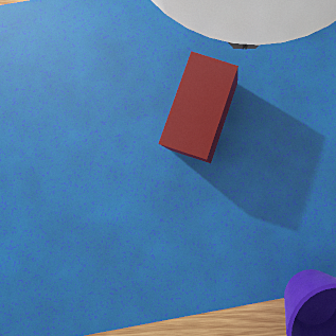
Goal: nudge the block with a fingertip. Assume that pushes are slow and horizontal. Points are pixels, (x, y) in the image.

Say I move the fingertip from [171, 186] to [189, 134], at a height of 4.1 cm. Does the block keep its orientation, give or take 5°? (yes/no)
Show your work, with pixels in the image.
In the image, it goes mostly up.
The center of mass is at [201, 110]. Projected to the push's height, it's at [199, 105].
The push's line passes through the center of mass.
Pushing up, through the center of mass, slides it with almost no turn.
Answer: yes
